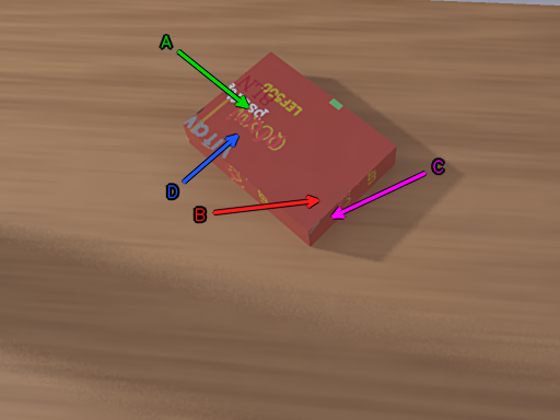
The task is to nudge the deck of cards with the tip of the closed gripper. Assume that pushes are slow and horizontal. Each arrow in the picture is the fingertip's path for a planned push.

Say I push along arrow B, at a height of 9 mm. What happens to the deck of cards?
It slides, and turns counterclockwise by about 25° (seen from above).
